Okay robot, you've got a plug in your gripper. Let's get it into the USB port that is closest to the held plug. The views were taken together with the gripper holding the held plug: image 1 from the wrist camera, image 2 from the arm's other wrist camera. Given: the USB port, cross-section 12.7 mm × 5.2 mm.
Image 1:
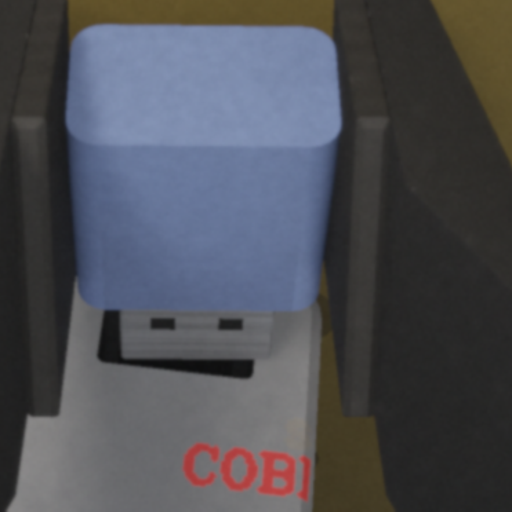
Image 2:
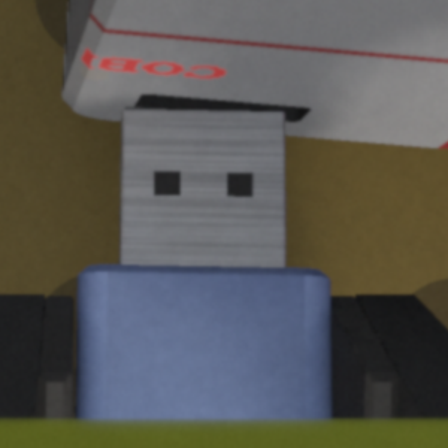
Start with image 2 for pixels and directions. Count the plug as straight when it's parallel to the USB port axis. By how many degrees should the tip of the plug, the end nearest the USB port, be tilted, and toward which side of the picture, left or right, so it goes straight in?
3° to the right
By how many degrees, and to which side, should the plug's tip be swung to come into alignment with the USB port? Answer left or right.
3 degrees, right
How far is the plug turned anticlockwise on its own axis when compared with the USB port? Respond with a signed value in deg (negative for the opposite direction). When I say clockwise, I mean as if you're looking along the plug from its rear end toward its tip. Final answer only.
6
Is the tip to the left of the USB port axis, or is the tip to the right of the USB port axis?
left
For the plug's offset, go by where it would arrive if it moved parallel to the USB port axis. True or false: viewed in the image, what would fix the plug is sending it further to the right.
True
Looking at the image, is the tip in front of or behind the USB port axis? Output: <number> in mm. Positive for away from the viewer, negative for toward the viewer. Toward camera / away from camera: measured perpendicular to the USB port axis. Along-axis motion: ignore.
0.3
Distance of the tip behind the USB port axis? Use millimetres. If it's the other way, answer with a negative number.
0.3
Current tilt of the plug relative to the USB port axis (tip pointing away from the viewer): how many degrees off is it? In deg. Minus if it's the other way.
-1
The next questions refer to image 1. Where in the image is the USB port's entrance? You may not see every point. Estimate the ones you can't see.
(177, 342)
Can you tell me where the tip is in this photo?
(195, 335)
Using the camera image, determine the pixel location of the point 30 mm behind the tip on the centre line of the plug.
(202, 109)
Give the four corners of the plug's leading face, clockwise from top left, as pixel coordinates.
(122, 311), (268, 312), (270, 361), (121, 359)
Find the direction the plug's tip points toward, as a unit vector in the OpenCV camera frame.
[-0.02, 0.68, 0.73]
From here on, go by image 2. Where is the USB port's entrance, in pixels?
(221, 108)
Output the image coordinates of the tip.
(201, 114)
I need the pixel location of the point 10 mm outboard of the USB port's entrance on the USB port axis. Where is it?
(215, 241)
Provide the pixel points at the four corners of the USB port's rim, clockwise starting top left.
(141, 93), (313, 107), (298, 122), (132, 108)
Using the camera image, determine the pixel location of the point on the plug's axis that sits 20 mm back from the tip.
(200, 384)
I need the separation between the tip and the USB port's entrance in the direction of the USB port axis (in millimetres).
0.4 mm
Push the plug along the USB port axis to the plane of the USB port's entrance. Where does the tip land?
(202, 108)
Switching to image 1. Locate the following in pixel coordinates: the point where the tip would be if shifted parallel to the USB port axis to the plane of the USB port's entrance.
(195, 338)
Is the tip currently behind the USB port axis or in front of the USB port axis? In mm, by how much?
behind, 0.5 mm
